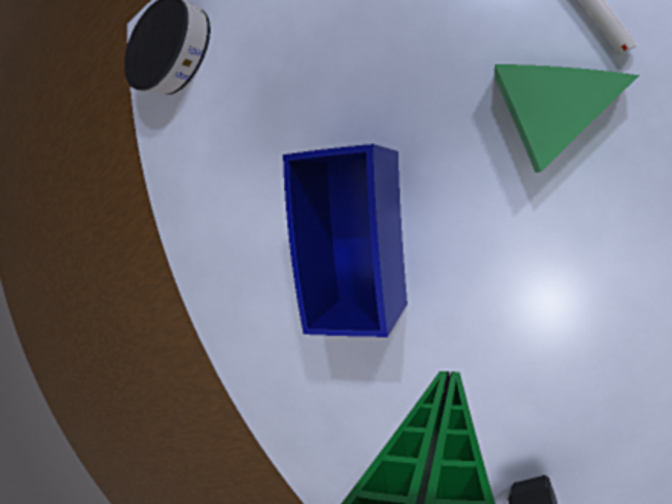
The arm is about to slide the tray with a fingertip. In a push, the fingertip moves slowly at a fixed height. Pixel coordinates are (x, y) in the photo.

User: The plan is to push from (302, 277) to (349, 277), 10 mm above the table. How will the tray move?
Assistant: It slides, and turns counterclockwise by about 20° (seen from above).
